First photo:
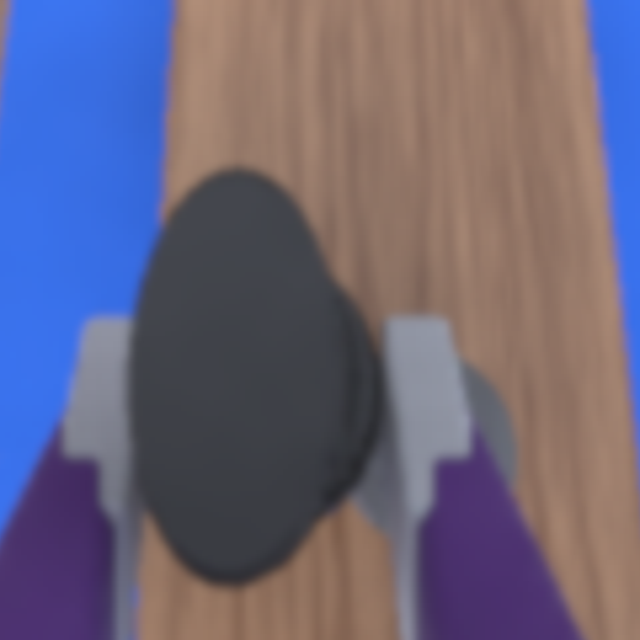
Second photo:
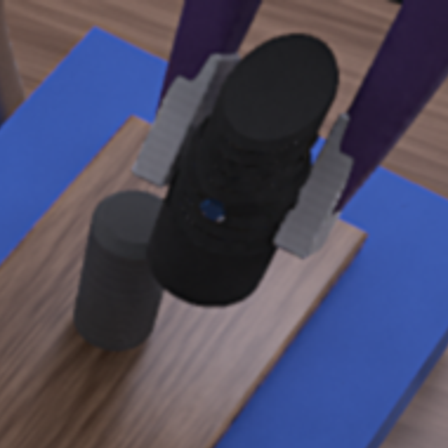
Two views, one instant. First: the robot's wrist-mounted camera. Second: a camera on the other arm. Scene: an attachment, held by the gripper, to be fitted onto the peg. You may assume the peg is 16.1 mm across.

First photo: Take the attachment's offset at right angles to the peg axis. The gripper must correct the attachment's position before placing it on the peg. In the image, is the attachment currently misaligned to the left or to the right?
To the left
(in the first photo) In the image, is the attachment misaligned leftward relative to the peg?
Yes
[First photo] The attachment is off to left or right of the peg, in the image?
Left
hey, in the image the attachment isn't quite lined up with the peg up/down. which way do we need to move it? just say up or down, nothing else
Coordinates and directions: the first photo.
down
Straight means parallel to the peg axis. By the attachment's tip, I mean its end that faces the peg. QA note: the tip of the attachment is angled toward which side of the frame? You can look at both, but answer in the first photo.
Right
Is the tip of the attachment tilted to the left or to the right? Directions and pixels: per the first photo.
The tip is tilted to the right.
